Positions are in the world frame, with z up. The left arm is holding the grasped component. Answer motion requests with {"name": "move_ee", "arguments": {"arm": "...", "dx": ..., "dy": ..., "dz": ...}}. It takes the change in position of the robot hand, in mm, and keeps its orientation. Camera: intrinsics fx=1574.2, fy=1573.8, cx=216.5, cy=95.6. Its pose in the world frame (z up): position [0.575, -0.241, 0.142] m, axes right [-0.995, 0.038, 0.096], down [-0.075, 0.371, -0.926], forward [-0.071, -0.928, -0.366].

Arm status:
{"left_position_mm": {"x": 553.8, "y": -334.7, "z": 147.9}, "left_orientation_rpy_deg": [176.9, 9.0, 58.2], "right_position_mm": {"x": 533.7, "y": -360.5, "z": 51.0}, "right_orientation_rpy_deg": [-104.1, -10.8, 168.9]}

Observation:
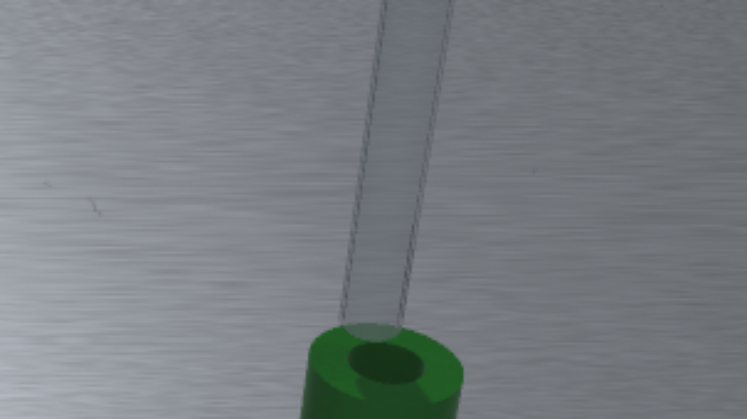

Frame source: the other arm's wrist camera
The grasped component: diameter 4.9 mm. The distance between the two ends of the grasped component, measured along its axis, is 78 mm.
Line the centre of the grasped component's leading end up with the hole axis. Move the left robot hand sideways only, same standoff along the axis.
{"name": "move_ee", "arguments": {"arm": "left", "dx": -1.6, "dy": 0.3, "dz": 0.0}}
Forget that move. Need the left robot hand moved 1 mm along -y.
{"name": "move_ee", "arguments": {"arm": "left", "dx": 0.0, "dy": -1.0, "dz": 0.0}}
